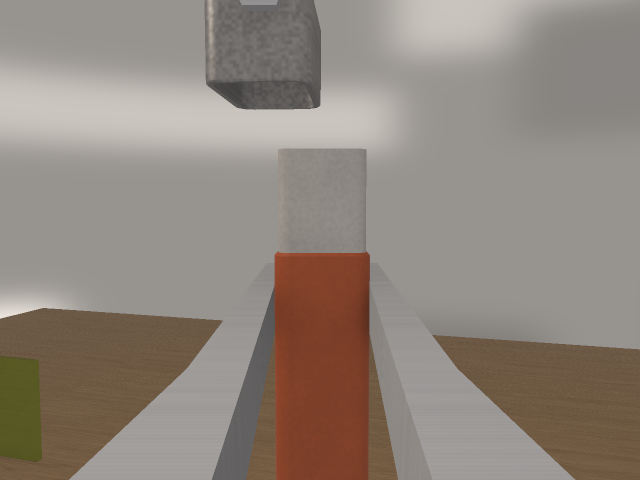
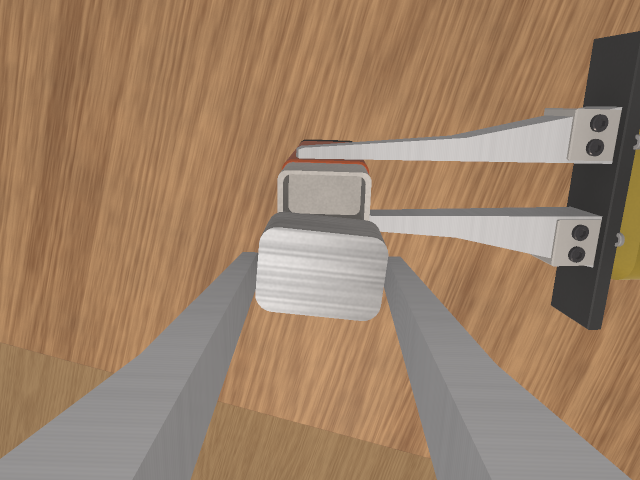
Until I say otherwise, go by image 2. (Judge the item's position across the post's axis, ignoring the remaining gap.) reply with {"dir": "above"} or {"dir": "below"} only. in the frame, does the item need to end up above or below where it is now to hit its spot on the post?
{"dir": "above"}
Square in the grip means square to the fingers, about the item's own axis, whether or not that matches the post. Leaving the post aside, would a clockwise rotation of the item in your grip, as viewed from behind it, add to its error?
Yes
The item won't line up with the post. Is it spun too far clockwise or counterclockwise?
It's spun 4° too far clockwise.
